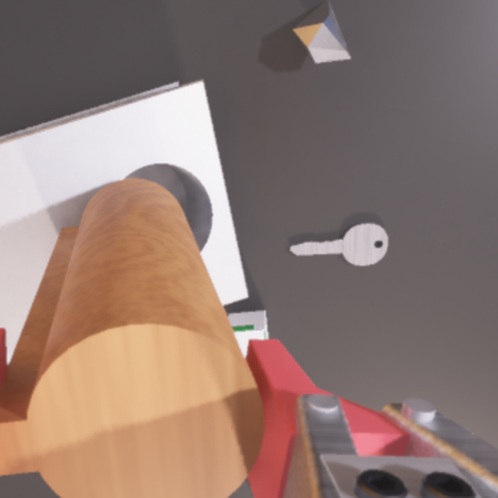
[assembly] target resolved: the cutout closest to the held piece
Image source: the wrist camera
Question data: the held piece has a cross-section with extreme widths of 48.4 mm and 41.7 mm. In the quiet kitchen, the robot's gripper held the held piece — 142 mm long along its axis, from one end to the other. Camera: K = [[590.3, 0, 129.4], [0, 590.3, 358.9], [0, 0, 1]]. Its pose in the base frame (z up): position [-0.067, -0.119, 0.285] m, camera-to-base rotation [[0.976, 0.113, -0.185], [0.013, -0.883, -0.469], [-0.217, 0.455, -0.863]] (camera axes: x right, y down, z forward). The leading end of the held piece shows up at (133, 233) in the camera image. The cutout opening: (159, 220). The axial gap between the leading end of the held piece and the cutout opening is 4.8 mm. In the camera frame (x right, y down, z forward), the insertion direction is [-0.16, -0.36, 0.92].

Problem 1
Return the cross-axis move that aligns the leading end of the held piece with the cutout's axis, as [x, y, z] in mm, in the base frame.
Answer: [10.6, 3.7, -4.6]

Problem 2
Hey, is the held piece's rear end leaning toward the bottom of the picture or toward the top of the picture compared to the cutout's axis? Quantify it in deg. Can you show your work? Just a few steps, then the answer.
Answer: Leading end at (133, 233)
50 mm back along its center line: (135, 272)
If it were straight, that would be at (159, 260)
The difference has a component of 12.3 px toward the bottom of the picture
At about 3.15 px/mm, that's 12.3 / 3.15 = 3.9 mm
Its rear end leans asin(3.9 / 50) = 4° that way, so its leading end points toward the top of the picture
Final answer: Down, 4 degrees

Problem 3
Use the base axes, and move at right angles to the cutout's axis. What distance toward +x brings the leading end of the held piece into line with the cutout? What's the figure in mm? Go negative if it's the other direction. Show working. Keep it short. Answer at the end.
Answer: Move to the right ≈ 11.5 mm, along [0.93, 0.00, -0.37]
Move toward the bottom of the picture ≈ -3.8 mm, along [0.04, -0.99, 0.11]
x: 11.5 × 0.93 + -3.8 × 0.04 = 10.5 mm
Final answer: 10.5

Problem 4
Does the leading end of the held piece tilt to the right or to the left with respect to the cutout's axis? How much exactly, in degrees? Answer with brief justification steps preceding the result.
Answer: Leading end at (133, 233)
50 mm back along its center line: (135, 272)
If it were straight, that would be at (159, 260)
The difference has a component of 23.1 px to the left
At about 3.13 px/mm, that's 23.1 / 3.13 = 7.4 mm
Its rear end leans asin(7.4 / 50) = 9° that way, so its leading end points to the right
Final answer: Right, 9 degrees

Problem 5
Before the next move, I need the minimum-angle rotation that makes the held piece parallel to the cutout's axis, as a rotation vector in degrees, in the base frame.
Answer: [-4, 8, 1]

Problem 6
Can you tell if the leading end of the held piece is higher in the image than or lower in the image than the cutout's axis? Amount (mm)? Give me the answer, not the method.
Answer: Lower, 3.8 mm

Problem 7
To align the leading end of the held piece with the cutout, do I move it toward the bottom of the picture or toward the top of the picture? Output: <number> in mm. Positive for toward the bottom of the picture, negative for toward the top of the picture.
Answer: -3.8

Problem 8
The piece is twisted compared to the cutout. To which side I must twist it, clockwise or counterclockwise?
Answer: Counterclockwise

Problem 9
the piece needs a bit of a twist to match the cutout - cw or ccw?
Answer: ccw

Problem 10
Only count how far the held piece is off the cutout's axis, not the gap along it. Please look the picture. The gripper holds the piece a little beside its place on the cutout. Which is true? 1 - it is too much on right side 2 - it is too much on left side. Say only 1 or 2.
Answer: 2

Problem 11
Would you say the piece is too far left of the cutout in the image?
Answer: Yes
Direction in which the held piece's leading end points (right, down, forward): [-0.01, -0.44, 0.90]
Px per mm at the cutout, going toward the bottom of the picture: 2.5
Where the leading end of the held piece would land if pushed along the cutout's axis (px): (131, 231)
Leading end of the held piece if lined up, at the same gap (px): (162, 222)
